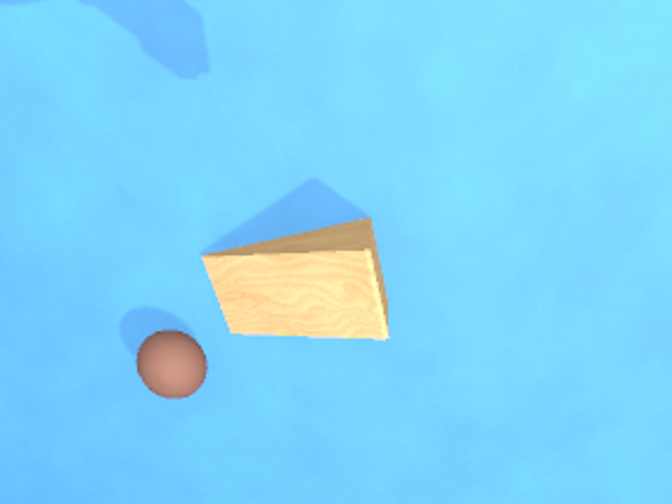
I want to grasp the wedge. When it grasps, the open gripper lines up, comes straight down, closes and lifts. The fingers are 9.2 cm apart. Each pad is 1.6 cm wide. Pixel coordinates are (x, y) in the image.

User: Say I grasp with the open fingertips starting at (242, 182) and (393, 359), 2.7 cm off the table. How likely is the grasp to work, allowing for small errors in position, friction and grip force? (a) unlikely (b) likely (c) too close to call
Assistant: c
